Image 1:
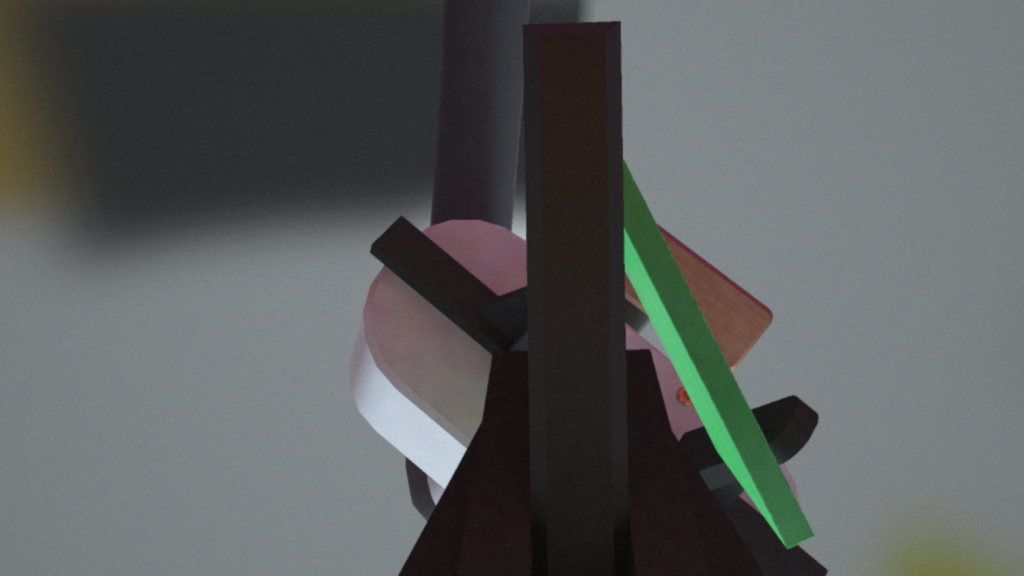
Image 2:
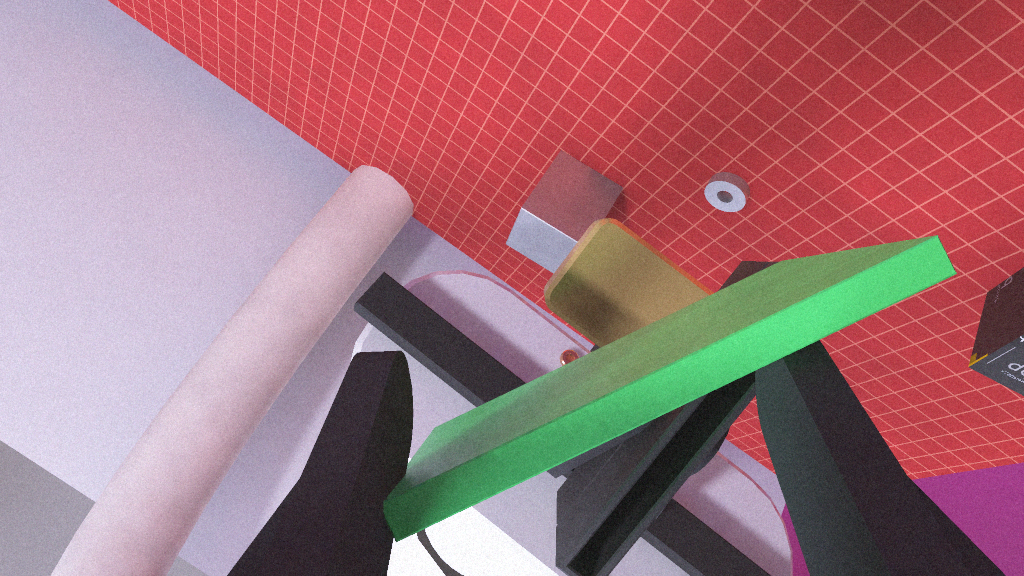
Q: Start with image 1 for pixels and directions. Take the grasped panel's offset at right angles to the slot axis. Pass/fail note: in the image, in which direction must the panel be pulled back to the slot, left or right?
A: Left
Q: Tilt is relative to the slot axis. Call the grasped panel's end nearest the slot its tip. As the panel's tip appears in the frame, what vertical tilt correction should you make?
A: Tip tilted up
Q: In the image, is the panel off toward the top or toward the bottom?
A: Top
